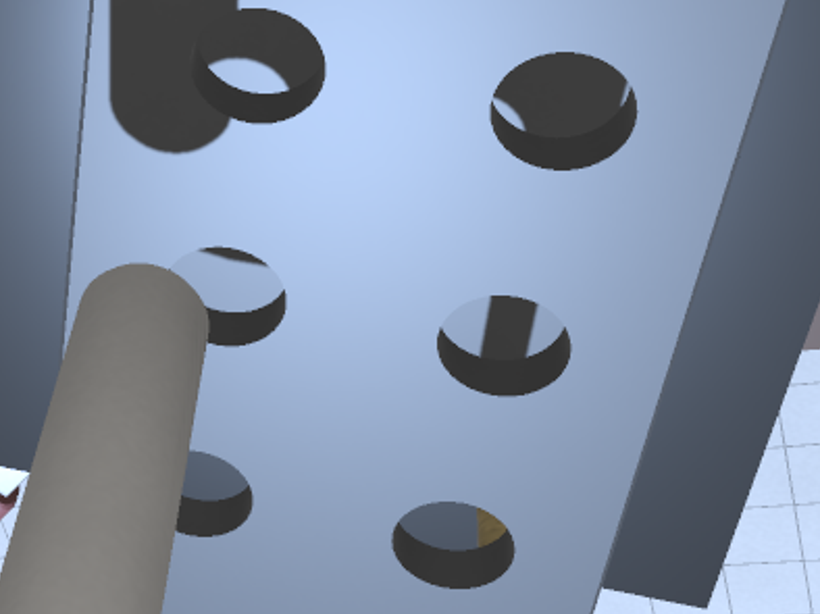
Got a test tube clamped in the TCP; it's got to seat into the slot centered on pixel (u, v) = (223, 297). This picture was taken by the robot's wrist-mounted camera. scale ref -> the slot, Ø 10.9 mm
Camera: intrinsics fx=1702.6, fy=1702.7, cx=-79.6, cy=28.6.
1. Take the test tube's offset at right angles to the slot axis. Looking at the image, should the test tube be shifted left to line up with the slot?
No
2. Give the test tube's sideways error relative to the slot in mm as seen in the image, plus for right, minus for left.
-6.1 mm
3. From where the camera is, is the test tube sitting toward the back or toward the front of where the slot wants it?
front
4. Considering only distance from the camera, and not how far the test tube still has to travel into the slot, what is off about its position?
It is too close to the camera
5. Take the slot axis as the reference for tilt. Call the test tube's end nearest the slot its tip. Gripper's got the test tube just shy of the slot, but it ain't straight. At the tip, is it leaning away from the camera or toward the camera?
Away
